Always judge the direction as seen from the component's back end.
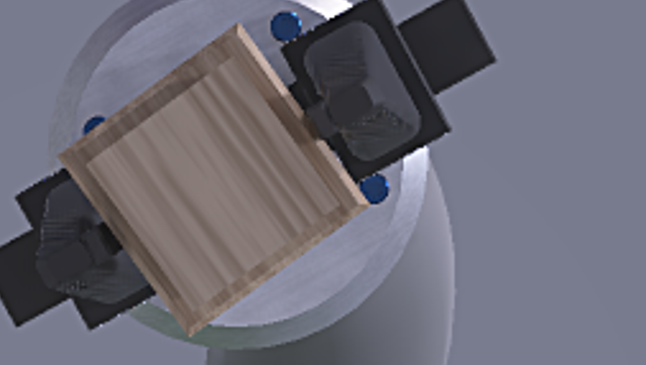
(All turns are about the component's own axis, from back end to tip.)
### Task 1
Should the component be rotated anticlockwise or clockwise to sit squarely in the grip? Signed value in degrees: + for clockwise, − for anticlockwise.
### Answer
-7
